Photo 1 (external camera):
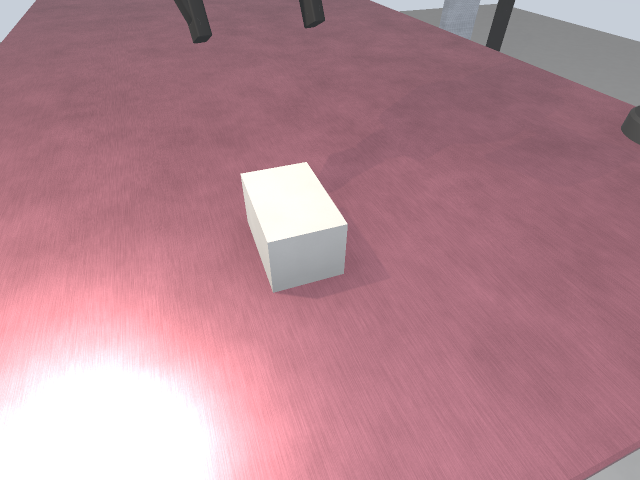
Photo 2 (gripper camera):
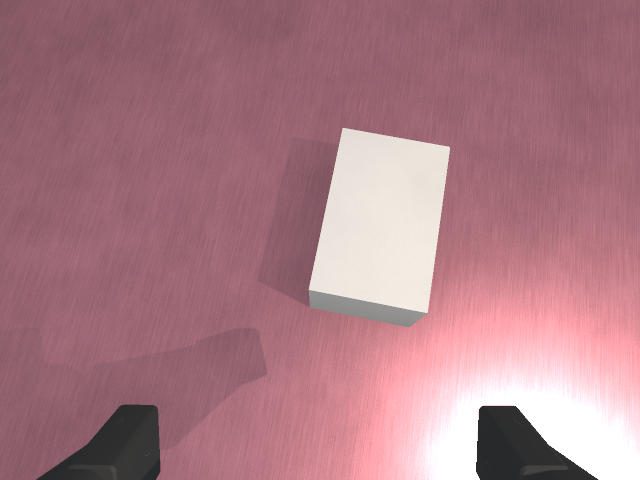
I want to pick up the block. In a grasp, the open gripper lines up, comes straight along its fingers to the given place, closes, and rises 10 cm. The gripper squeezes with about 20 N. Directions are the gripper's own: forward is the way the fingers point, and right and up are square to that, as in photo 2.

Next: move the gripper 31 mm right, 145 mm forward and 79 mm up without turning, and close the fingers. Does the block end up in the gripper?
No
